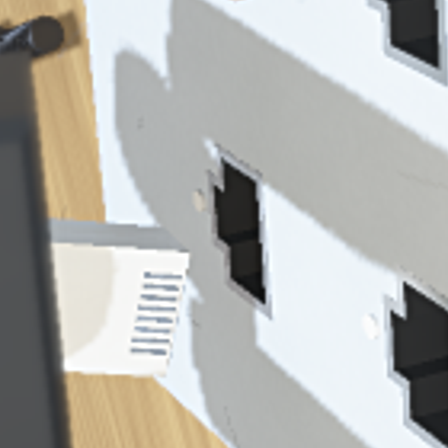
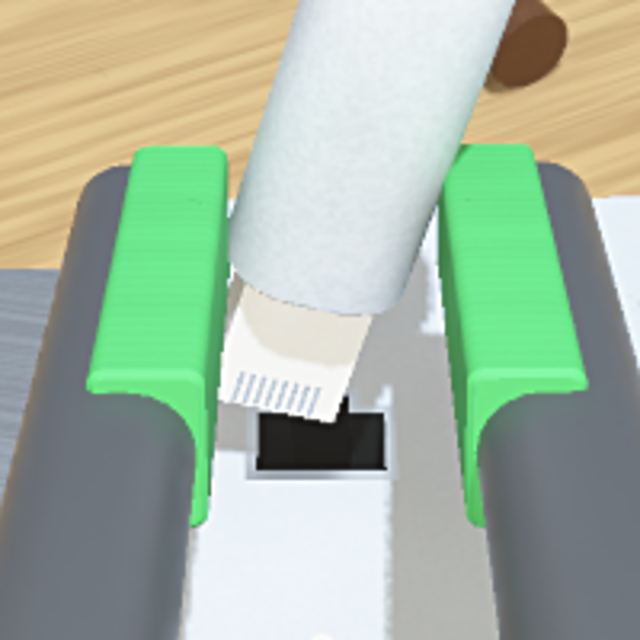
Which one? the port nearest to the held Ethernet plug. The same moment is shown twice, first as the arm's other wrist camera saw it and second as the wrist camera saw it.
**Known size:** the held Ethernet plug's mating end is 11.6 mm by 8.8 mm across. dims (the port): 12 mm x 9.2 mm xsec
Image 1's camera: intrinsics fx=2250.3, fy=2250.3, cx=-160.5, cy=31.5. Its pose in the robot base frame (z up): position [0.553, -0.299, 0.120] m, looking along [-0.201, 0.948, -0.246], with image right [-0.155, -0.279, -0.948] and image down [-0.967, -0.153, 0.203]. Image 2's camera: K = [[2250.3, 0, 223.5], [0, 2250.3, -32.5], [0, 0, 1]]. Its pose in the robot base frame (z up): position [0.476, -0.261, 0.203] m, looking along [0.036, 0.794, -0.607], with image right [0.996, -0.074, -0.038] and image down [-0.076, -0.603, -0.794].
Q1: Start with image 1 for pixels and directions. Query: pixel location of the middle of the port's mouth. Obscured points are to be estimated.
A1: (244, 231)
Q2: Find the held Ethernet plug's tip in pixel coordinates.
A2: (167, 301)
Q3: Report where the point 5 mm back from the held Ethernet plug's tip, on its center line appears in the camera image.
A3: (113, 297)
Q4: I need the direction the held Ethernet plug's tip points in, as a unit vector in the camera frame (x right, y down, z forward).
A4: [0.97, 0.09, 0.23]
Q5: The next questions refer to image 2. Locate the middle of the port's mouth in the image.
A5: (321, 441)
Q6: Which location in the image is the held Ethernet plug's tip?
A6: (269, 386)
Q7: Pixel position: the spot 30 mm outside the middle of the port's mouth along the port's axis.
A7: (316, 207)
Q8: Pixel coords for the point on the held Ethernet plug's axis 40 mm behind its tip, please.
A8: (394, 31)
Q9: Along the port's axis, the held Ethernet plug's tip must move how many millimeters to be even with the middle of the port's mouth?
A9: 8.2 mm
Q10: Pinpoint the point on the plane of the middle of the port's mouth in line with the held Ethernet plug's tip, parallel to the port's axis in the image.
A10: (272, 446)
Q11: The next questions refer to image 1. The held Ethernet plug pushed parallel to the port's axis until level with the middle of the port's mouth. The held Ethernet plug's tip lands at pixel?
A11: (250, 280)
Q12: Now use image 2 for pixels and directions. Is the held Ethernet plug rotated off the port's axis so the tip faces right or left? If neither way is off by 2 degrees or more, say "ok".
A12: Left
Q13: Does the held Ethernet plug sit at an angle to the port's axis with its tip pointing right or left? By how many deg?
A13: Left, 16 degrees
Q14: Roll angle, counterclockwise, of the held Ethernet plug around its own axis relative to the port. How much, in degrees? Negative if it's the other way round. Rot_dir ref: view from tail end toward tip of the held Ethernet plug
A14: 0
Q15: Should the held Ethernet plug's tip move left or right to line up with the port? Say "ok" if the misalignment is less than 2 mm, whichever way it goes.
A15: Right
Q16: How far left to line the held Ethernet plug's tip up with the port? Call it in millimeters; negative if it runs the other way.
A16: -4.6
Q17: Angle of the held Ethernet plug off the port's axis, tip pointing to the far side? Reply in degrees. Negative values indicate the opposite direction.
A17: -5
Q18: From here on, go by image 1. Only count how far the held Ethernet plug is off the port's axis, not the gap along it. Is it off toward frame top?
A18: No
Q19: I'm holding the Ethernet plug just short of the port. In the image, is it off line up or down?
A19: down
